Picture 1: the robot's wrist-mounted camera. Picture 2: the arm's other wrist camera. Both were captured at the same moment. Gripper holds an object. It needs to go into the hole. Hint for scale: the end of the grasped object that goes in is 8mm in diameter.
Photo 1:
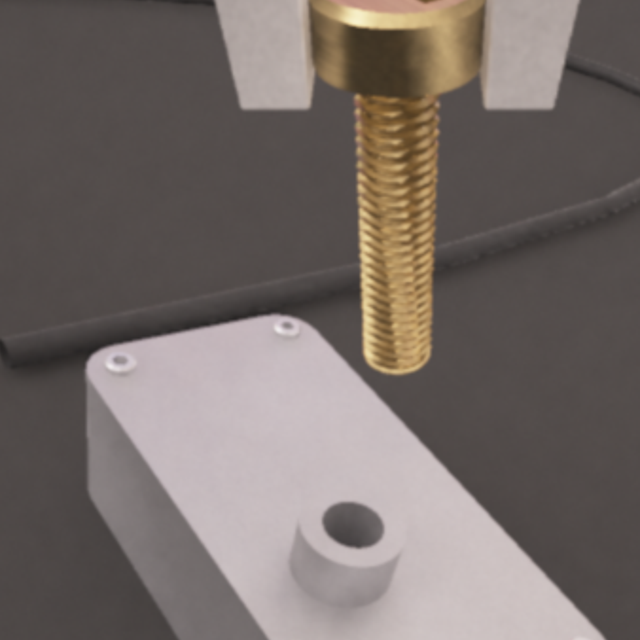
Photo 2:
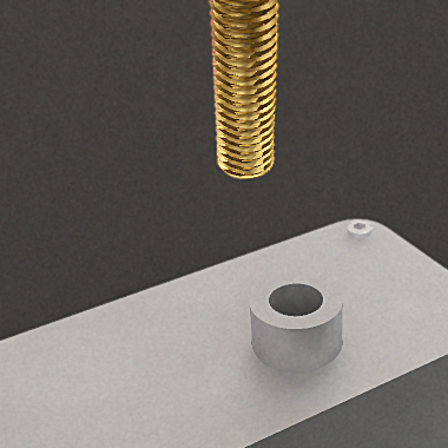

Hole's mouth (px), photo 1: (353, 524)
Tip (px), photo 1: (397, 354)
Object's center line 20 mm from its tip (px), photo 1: (397, 201)
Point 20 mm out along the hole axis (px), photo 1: (387, 408)
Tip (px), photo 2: (245, 161)
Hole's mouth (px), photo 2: (295, 299)
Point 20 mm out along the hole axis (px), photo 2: (293, 184)
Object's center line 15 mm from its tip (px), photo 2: (244, 67)
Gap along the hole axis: 23.2 mm
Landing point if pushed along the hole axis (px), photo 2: (254, 296)
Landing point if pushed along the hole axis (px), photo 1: (358, 490)
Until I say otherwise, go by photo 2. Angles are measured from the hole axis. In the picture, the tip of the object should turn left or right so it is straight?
right
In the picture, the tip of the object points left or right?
left
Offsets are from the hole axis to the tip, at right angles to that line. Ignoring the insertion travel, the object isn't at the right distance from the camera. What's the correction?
Bring it closer to the camera.
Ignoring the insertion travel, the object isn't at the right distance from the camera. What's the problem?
It's too far from the camera.
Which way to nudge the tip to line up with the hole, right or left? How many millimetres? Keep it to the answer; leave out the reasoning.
6.5 mm right
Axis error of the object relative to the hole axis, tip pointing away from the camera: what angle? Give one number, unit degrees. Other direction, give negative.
14
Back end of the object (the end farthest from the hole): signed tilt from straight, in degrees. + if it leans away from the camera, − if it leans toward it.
-14°
